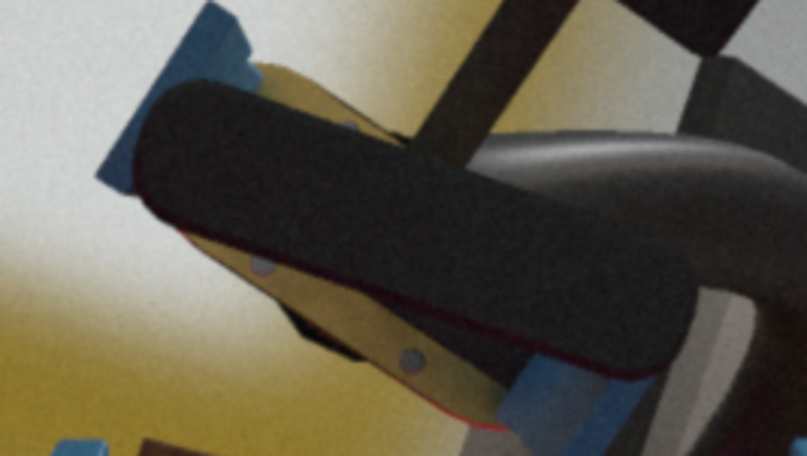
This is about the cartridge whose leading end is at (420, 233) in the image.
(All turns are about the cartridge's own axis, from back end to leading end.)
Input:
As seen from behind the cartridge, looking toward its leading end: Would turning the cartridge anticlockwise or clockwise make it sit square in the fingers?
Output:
anticlockwise
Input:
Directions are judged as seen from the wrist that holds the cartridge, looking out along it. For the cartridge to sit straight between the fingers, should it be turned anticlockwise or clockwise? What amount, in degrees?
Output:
anticlockwise, 15°
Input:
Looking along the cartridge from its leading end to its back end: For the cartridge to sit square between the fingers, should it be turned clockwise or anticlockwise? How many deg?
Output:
clockwise, 15°
